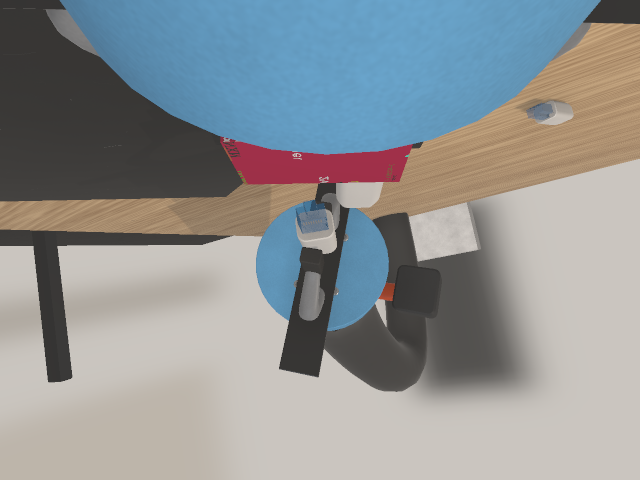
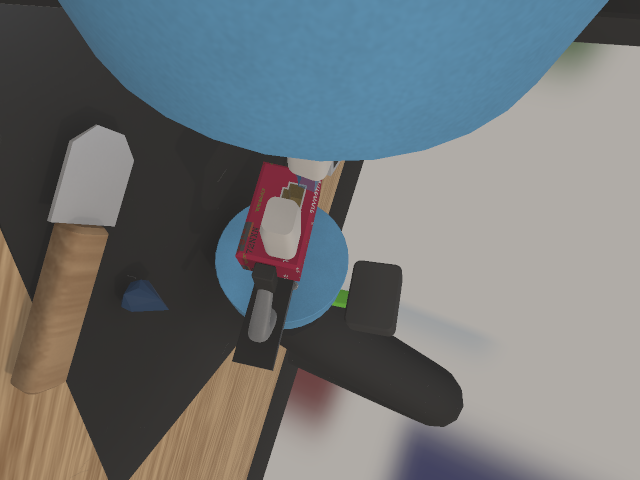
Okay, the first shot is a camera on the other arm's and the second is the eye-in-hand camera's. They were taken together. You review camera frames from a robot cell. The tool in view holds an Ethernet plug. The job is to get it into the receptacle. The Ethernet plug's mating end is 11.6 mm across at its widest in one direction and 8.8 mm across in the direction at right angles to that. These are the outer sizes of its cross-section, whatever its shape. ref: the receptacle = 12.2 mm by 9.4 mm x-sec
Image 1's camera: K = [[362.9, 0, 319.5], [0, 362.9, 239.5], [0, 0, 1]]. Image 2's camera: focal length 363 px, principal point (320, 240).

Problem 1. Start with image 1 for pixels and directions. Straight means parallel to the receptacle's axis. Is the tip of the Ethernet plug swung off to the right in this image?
No.
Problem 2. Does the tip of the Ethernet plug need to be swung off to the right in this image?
Yes.
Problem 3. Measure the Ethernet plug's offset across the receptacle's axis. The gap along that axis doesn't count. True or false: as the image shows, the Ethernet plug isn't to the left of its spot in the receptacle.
True
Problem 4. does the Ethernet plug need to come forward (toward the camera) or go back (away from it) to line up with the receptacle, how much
back, 8.3 mm
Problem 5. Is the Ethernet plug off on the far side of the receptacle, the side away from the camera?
No
